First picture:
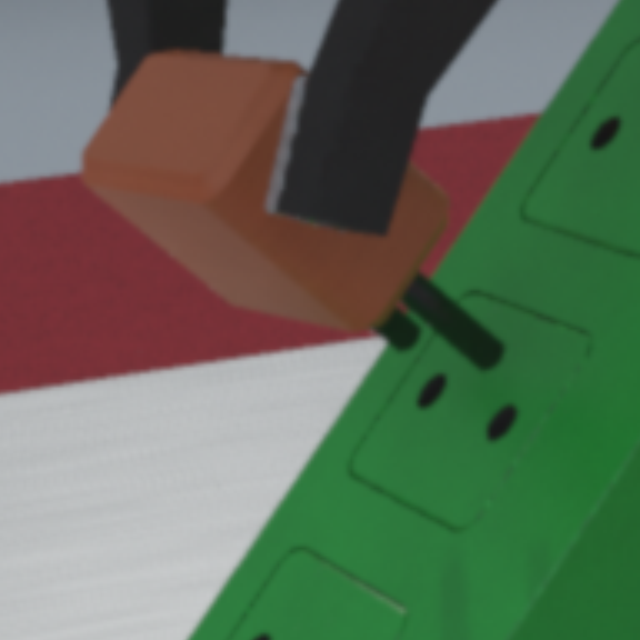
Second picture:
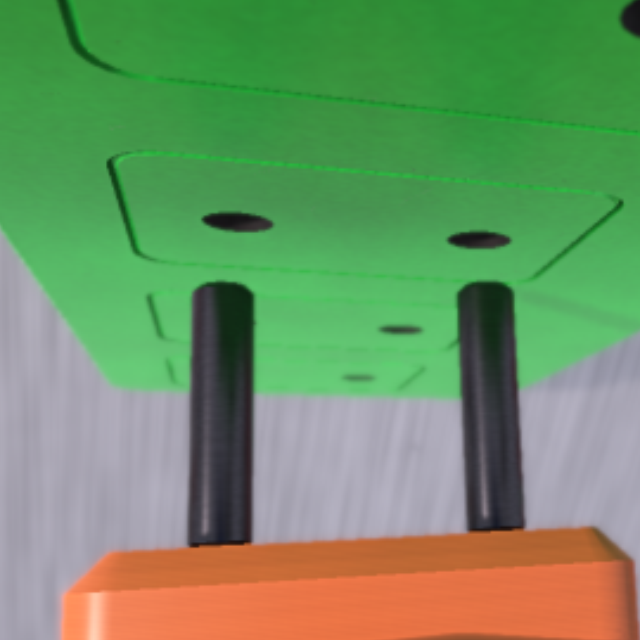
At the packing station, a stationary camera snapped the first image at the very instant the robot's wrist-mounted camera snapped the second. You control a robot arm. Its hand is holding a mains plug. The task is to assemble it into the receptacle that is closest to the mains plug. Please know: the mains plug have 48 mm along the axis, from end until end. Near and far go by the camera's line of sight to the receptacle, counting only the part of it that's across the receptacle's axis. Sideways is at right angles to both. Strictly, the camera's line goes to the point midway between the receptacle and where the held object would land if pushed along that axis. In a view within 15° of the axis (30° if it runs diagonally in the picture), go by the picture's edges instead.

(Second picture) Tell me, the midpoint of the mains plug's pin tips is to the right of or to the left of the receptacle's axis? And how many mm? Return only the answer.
left, 0.3 mm
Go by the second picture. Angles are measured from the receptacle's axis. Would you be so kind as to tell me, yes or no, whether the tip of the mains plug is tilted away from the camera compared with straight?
Yes
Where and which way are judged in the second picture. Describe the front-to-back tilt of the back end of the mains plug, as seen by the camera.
Leaning toward the camera
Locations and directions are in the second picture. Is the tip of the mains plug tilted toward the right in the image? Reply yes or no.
no
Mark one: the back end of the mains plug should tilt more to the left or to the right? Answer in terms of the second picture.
left
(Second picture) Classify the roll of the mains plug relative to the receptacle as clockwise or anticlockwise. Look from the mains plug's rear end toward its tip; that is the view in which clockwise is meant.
anticlockwise
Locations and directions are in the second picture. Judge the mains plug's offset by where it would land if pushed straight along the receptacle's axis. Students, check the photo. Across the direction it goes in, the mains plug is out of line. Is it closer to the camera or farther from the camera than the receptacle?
Closer
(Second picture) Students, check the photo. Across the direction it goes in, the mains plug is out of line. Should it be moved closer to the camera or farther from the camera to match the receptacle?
Farther
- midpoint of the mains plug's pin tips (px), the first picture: (451, 349)
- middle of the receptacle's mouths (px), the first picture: (465, 406)
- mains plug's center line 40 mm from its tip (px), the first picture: (224, 155)
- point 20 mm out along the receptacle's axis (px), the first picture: (348, 319)
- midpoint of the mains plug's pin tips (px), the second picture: (357, 287)
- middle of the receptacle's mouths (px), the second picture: (362, 231)
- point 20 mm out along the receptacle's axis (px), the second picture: (356, 485)
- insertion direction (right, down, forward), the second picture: [-0.01, -0.98, 0.19]
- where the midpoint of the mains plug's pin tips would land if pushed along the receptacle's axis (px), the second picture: (359, 213)
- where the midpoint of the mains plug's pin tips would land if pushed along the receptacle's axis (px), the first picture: (484, 373)
